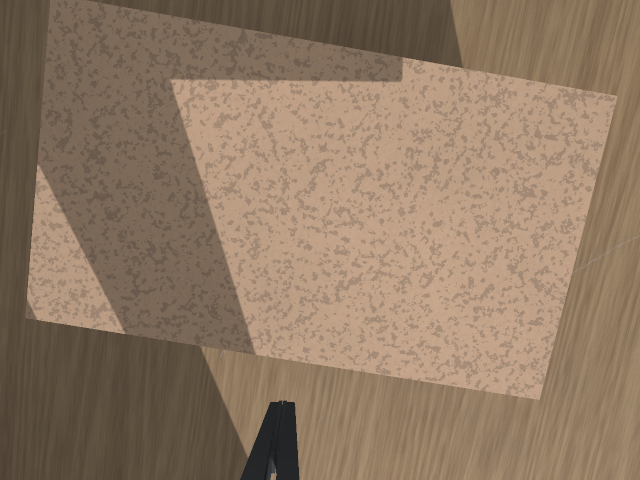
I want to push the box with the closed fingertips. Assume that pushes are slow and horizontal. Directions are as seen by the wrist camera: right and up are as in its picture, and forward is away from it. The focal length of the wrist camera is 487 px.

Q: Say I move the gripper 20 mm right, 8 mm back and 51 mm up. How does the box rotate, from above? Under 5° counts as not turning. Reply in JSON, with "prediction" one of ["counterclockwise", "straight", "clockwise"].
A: {"prediction": "counterclockwise"}

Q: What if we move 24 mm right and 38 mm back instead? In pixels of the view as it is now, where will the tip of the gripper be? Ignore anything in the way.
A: (374, 467)

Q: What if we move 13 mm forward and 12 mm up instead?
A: (285, 360)
